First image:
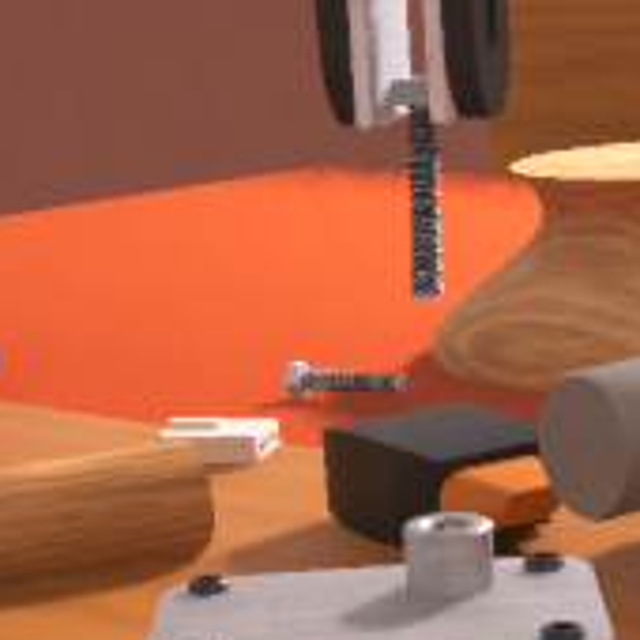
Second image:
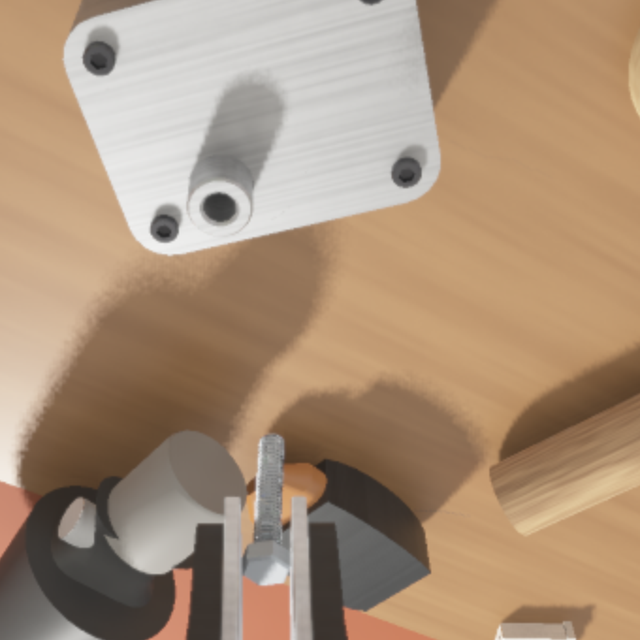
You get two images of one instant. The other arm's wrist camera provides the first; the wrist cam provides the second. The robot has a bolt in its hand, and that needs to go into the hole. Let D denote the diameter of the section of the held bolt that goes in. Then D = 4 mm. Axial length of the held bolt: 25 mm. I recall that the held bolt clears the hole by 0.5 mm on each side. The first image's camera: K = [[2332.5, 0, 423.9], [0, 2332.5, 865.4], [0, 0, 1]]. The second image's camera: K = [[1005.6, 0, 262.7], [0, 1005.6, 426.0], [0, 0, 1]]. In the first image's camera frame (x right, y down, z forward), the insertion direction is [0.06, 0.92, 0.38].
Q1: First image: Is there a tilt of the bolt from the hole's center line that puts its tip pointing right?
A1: No
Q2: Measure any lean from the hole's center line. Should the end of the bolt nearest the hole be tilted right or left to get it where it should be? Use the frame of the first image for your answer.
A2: right
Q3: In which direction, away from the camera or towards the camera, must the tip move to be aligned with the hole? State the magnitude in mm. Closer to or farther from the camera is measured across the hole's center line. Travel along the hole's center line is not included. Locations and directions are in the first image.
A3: 29.7 mm towards
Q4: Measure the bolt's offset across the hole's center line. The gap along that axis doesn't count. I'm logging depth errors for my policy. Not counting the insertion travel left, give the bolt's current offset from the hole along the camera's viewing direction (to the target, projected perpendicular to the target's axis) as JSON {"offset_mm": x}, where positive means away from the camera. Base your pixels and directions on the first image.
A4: {"offset_mm": 29.7}
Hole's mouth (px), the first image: (447, 523)
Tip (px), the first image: (426, 295)
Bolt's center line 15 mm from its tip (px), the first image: (423, 168)
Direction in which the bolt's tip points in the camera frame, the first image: [0.02, 0.93, 0.37]
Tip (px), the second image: (271, 442)
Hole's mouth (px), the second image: (219, 209)
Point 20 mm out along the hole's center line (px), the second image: (214, 285)
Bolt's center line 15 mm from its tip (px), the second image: (268, 515)
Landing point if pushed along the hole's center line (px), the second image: (271, 357)
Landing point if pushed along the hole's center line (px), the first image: (437, 464)
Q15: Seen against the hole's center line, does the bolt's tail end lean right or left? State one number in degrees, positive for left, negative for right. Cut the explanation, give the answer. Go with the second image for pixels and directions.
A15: 2.1
